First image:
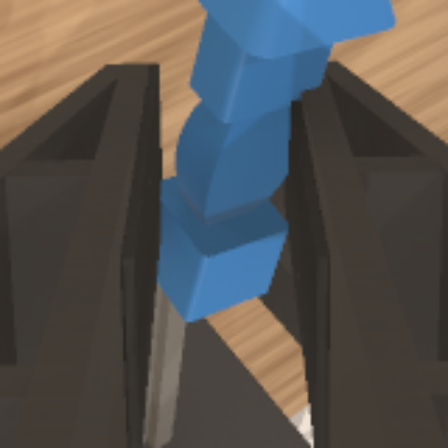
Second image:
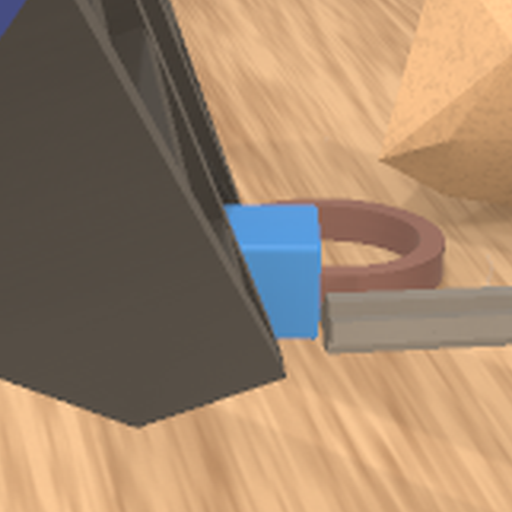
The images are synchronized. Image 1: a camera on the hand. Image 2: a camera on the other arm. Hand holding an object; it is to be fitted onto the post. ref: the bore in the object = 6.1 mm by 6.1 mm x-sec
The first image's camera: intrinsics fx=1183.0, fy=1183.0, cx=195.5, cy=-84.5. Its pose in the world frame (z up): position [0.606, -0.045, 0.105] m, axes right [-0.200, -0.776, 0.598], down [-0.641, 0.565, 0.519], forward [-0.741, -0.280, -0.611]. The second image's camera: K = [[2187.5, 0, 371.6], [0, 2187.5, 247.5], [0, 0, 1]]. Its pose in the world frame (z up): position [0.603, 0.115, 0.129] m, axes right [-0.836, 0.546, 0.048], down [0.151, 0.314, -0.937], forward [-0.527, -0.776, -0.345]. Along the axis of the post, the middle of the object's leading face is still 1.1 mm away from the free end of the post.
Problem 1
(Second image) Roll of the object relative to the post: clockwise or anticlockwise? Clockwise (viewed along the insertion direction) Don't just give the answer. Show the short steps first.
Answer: Across its leading end, its midline runs from (316, 318) to (319, 224)
Matched to the post, that would run from (316, 320) to (318, 223)
So it's rolled about 5° clockwise
So: clockwise
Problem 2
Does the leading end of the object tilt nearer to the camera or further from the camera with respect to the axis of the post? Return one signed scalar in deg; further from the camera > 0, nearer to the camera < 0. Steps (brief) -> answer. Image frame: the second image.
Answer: If it were straight, the object would be seen about 78° from end-on
It's seen about 87° from end-on
Its rear end leans 87 - 78 = 9° further from the camera, so its leading end points nearer to the camera
So: -9
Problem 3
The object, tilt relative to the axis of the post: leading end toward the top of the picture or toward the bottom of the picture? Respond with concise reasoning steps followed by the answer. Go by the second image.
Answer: Leading end at (317, 271)
10 mm back along its center line: (218, 271)
If it were straight, that would be at (219, 275)
The difference has a component of 4.9 px toward the top of the picture
At about 9.96 px/mm, that's 4.9 / 9.96 = 0.5 mm
Its rear end leans asin(0.5 / 10) = 3° that way, so its leading end points toward the bottom of the picture
So: down
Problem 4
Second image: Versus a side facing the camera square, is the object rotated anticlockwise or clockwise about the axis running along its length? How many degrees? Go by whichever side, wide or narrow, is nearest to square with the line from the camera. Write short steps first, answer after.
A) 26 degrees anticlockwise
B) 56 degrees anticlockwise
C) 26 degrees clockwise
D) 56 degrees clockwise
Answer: Across its leading end, its midline runs from (316, 318) to (319, 224)
Square to the camera, that would run from (317, 323) to (318, 220)
So it's rolled about 26° clockwise
So: C
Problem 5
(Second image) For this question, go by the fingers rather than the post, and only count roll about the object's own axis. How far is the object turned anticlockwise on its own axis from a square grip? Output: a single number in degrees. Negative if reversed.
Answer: 33
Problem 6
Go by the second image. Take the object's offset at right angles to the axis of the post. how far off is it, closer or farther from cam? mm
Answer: closer, 2.0 mm
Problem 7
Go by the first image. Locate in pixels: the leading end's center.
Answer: (201, 271)
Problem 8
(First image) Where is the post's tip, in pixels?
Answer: (167, 241)
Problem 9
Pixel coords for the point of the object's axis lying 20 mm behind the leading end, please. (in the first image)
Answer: (243, 125)
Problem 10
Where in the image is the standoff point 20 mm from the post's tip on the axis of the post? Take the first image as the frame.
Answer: (180, 110)
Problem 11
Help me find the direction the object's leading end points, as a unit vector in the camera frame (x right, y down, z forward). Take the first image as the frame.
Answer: [-0.20, 0.84, 0.50]
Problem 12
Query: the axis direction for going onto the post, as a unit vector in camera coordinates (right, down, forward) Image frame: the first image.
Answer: [-0.07, 0.79, 0.60]
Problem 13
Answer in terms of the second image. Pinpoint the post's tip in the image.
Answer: (326, 323)
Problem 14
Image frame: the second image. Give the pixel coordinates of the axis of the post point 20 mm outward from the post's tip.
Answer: (130, 332)
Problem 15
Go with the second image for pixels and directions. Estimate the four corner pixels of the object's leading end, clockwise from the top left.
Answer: (316, 203), (321, 247), (318, 342), (313, 294)
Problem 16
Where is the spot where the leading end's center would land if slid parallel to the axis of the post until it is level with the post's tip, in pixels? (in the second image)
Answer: (328, 271)
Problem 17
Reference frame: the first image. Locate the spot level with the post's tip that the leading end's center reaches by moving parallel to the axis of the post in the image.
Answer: (200, 277)
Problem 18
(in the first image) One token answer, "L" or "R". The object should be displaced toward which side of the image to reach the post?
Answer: L
